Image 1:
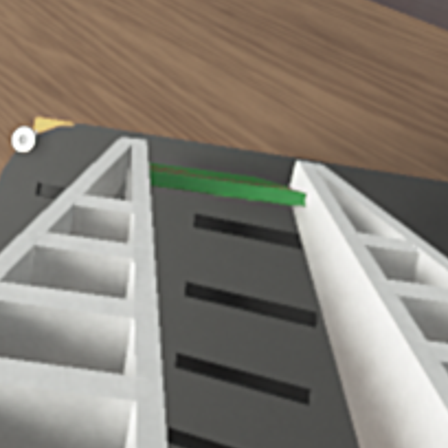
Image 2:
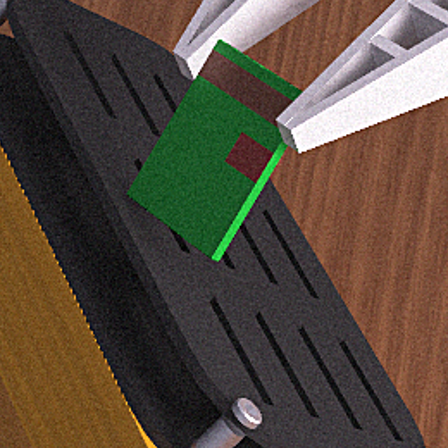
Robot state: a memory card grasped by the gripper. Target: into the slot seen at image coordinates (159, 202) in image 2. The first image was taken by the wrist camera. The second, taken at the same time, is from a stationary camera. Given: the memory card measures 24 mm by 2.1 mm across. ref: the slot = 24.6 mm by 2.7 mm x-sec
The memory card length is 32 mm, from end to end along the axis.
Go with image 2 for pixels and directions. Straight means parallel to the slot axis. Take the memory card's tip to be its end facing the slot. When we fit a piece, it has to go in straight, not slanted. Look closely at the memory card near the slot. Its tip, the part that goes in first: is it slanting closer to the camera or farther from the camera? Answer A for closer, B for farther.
A
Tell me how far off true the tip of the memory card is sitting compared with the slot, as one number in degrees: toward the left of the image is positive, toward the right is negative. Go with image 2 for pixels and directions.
-14°
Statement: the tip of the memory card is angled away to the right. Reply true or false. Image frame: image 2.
true
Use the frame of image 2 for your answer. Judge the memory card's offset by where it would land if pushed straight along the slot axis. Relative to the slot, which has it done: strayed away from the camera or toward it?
toward
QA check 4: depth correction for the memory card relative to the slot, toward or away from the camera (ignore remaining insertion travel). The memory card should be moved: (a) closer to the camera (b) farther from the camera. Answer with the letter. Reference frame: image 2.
b
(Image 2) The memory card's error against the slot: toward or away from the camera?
Toward
